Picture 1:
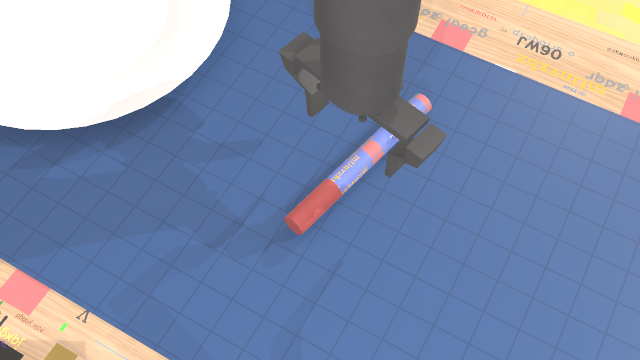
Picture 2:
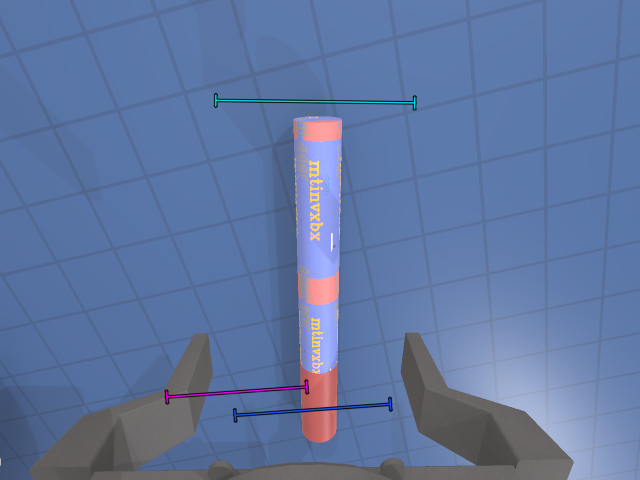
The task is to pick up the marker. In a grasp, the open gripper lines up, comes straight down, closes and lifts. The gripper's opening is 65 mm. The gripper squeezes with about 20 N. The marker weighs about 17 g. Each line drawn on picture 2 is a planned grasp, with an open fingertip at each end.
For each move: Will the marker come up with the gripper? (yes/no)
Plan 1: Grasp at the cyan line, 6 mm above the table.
yes
